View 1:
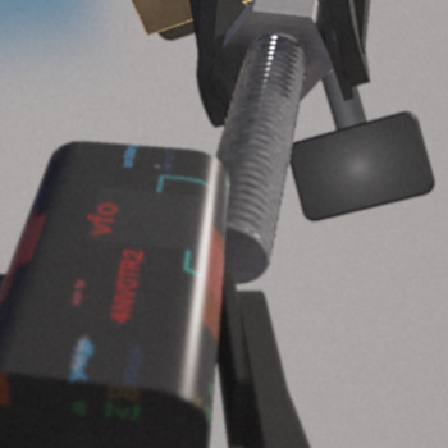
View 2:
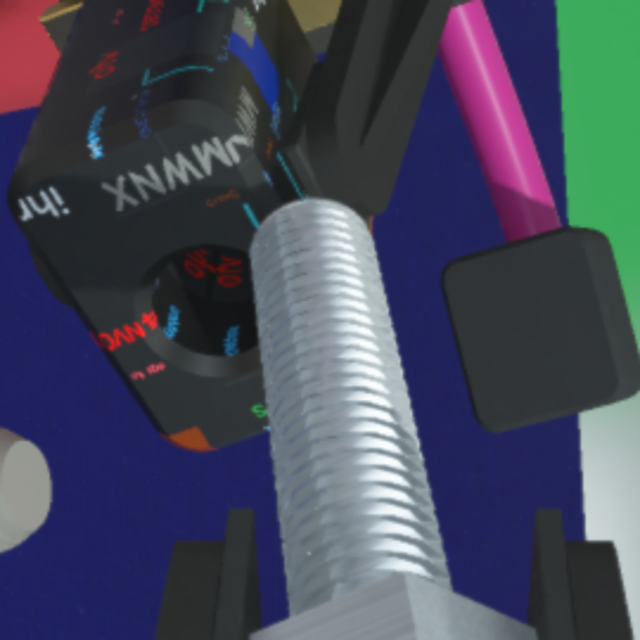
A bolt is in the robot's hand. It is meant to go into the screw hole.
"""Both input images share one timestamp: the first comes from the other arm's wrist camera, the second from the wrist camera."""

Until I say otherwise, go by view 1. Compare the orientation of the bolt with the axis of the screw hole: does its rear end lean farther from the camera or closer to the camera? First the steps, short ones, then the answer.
Leading end at (228, 257)
50 mm back along its center line: (263, 112)
If it were straight, that would be at (237, 121)
The difference has a component of 12.4 px closer to the camera
At about 3.72 px/mm, that's 12.4 / 3.72 = 3.3 mm
Its rear end leans asin(3.3 / 50) = 4° that way, so its leading end points farther from the camera
=> closer

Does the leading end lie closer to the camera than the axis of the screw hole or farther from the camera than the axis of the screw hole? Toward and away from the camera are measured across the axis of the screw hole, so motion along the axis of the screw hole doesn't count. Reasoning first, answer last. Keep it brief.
View 1: leading end at (228, 257), screw hole at (144, 236)
View 2: leading end at (311, 249), screw hole at (214, 312)
Let g be the gap along the axis, d the offset away from view 1's camera, and s the offset to the right in view 1
s ≈ 16.3 mm
In view 1 it looks -0.8 mm out along the axis: 0.63 g - 0.77 d + 0.06 s = -0.8
In view 2 it looks 10.7 mm across the axis (right is positive): -0.62 d + 0.78 s = 10.7
Solving: g = 1.1 mm, d = 3.2 mm
=> farther

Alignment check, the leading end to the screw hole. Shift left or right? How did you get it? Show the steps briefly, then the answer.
Leading end at (228, 257), screw hole at (144, 236)
Gap along the axis ≈ 1.1 mm
Pushed straight in, it lands at (228, 260)
Its miss has a component of 86.6 px right
Scale that way ≈ 5.33 px/mm
Offset = 86.6 / 5.33 = 16.2 mm
=> left

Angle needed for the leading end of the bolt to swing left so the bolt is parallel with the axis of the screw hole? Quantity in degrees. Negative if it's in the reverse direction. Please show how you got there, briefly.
Leading end at (228, 257)
50 mm back along its center line: (263, 112)
If it were straight, that would be at (237, 121)
The difference has a component of 24.2 px right
At about 4.31 px/mm, that's 24.2 / 4.31 = 5.6 mm
Its rear end leans asin(5.6 / 50) = 6° that way, so its leading end points left
=> -6
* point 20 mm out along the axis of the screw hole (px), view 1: (155, 176)
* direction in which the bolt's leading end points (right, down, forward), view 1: [-0.26, 0.62, -0.74]
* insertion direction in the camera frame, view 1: [-0.15, 0.59, -0.79]
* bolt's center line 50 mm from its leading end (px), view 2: (355, 506)
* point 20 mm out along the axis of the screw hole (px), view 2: (198, 403)
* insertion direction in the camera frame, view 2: [-0.02, -0.59, 0.80]
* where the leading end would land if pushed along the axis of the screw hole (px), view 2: (311, 245)
